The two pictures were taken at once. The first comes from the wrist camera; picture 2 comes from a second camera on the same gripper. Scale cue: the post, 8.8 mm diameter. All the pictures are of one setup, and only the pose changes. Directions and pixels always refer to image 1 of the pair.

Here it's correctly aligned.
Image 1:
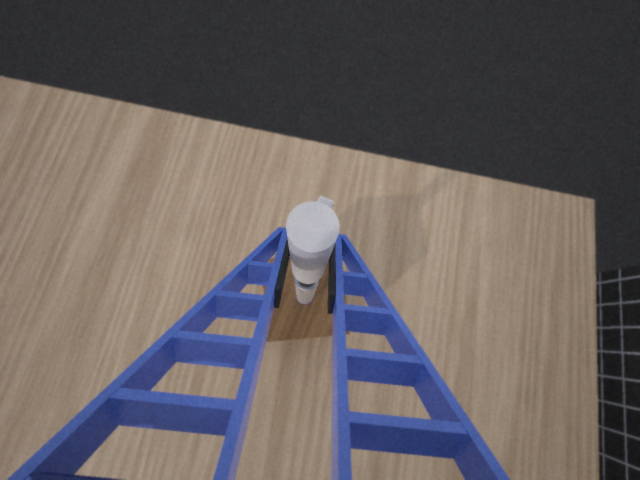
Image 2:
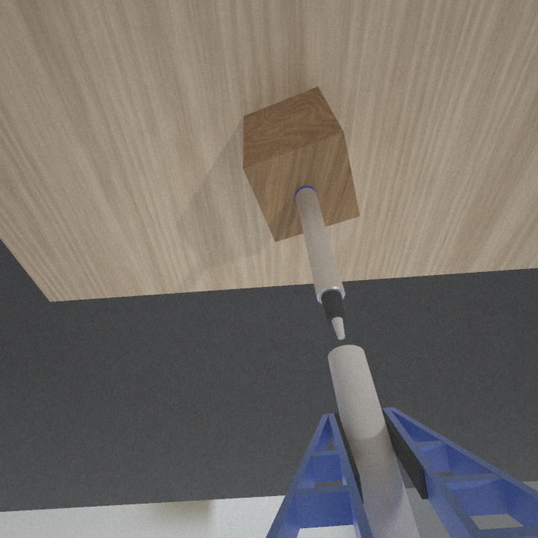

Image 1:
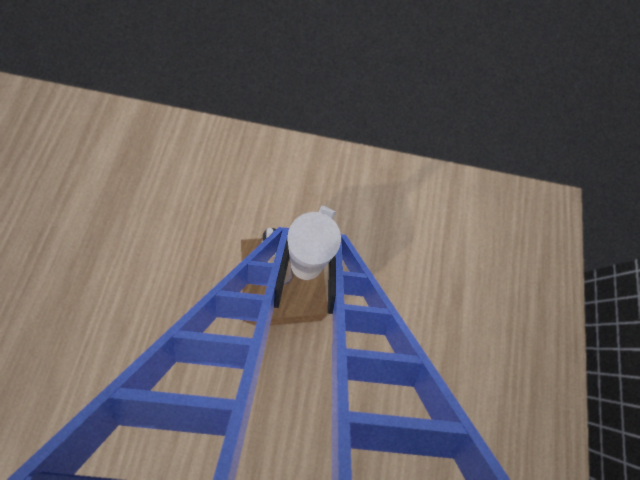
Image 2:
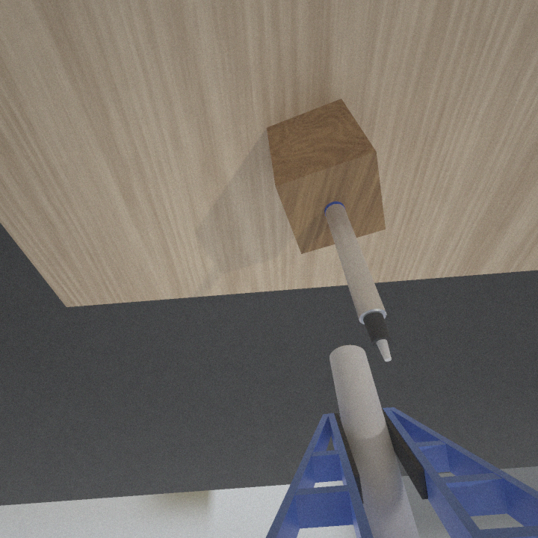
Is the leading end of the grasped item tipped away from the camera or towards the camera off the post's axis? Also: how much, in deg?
6.3° away

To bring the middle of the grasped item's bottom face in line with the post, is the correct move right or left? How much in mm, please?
12.8 mm left

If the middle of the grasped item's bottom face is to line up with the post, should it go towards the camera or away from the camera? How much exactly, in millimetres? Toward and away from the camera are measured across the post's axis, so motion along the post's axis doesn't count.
17.2 mm away

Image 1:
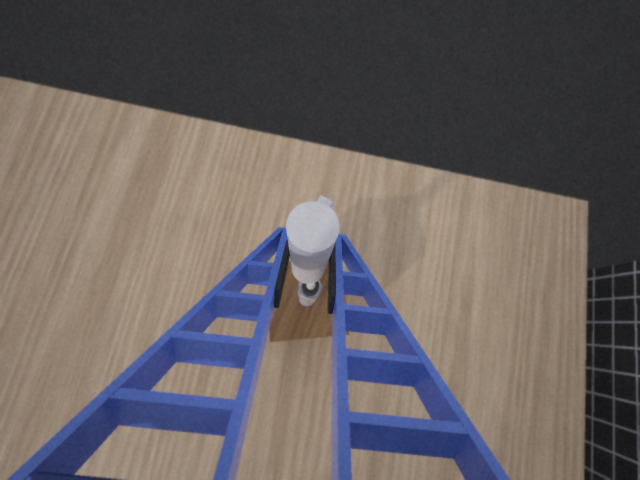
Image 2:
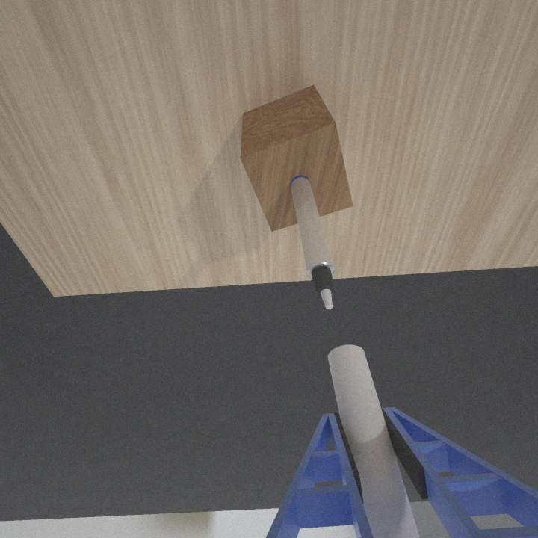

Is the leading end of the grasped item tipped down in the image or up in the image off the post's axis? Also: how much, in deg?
1.7° down

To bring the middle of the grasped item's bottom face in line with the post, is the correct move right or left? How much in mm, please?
1.9 mm right

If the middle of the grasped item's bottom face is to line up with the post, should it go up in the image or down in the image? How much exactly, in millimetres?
4.0 mm down

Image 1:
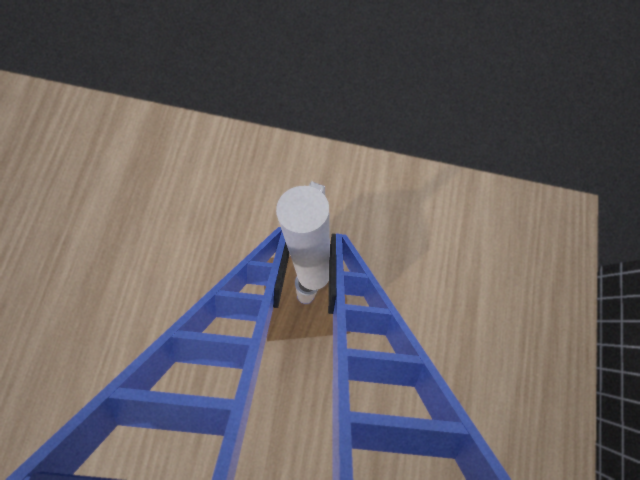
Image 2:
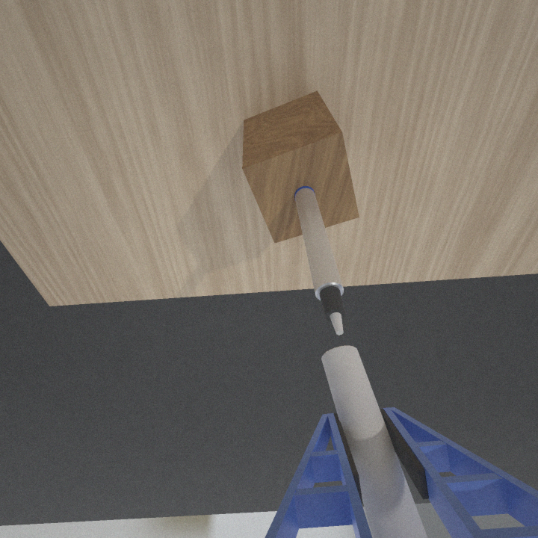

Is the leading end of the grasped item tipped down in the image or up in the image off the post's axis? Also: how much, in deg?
9.0° down

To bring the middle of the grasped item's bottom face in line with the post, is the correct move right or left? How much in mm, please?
2.1 mm left

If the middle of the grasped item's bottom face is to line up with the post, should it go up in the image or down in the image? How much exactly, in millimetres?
0.4 mm down
